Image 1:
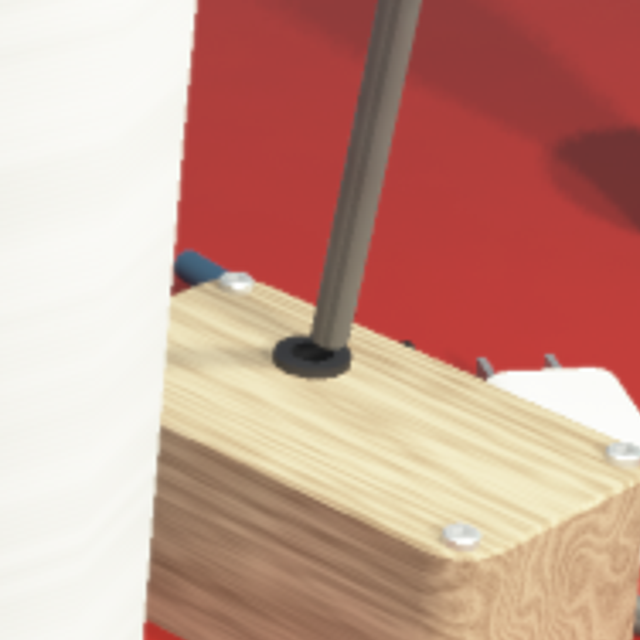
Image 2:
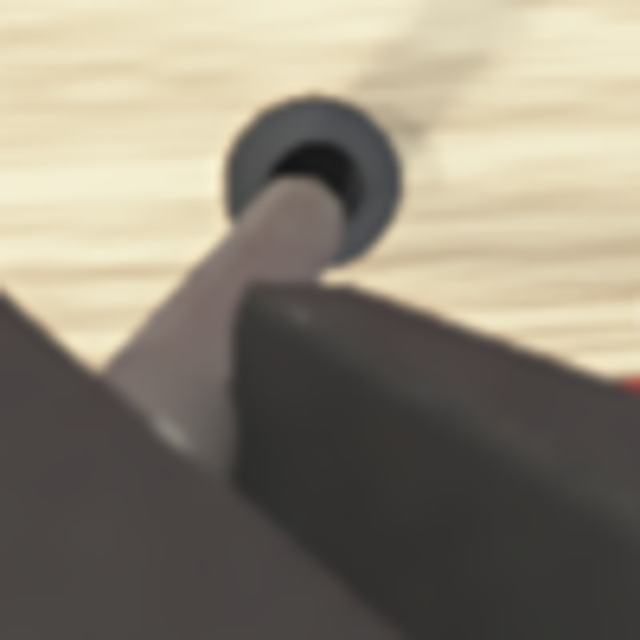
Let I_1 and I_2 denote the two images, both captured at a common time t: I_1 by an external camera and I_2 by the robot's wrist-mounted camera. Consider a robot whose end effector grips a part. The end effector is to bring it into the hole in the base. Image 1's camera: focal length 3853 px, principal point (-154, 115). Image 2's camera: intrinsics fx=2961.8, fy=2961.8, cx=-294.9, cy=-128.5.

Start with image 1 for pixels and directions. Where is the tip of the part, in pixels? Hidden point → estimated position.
(330, 334)
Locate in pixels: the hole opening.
(312, 352)
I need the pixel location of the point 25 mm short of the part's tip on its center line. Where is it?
(351, 230)
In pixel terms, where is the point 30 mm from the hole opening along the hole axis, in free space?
(323, 188)
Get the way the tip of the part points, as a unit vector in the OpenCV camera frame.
[-0.05, 0.71, 0.70]
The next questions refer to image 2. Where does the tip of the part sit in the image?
(296, 224)
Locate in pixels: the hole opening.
(314, 187)
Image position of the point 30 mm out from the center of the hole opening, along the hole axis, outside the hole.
(441, 321)
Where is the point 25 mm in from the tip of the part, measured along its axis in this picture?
(275, 255)
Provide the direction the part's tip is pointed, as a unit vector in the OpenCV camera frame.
[0.25, 0.03, 0.97]
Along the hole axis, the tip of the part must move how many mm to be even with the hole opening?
4 mm
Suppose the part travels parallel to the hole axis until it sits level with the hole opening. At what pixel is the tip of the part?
(284, 209)
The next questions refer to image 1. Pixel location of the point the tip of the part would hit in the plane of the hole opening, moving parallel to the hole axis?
(328, 354)
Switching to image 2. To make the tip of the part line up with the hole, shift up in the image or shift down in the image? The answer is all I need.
up
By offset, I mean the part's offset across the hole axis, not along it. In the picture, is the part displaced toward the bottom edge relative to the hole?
Yes
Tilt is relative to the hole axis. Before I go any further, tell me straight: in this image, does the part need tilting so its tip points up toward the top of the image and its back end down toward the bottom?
Yes
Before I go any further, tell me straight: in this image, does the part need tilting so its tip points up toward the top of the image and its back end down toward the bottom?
Yes
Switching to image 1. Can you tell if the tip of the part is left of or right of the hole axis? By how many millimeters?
3 mm right
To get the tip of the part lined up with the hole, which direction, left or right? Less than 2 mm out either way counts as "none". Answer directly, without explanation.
left
